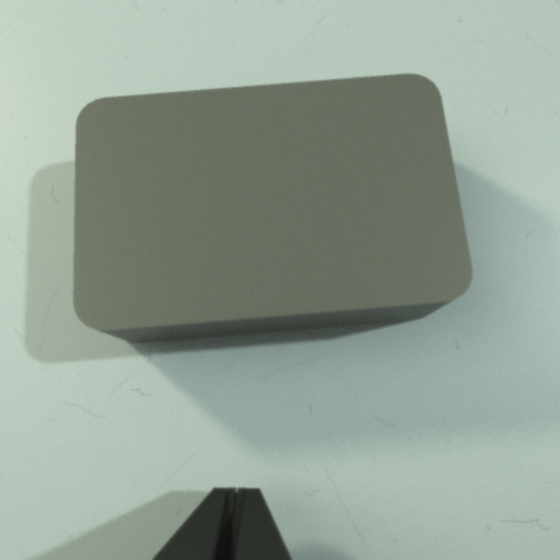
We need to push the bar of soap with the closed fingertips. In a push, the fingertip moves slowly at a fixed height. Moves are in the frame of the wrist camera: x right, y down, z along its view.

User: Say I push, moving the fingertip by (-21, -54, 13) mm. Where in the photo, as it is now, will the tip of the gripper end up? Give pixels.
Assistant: (157, 276)

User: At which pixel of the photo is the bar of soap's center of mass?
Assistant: (267, 214)

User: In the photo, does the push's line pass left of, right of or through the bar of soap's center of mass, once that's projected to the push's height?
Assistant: Left of it

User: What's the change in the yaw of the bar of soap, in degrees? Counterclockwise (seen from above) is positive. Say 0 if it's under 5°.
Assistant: -21

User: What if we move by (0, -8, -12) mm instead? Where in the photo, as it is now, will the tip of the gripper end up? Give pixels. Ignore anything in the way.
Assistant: (232, 502)

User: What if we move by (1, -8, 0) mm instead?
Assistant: (242, 479)
